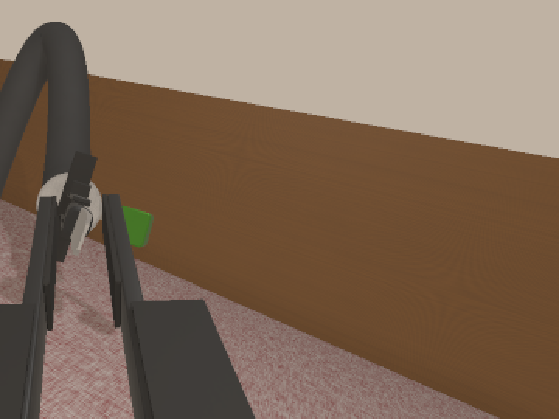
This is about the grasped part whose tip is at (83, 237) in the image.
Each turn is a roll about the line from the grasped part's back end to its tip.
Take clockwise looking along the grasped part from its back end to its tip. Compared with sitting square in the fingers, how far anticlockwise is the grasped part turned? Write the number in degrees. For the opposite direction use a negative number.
2
